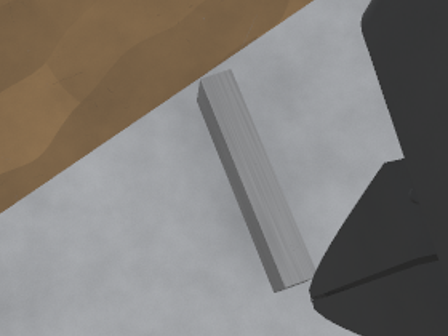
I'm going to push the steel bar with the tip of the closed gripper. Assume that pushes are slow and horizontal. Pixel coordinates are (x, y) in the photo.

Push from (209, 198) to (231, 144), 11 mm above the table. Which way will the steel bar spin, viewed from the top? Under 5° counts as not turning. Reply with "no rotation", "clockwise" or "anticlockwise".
clockwise
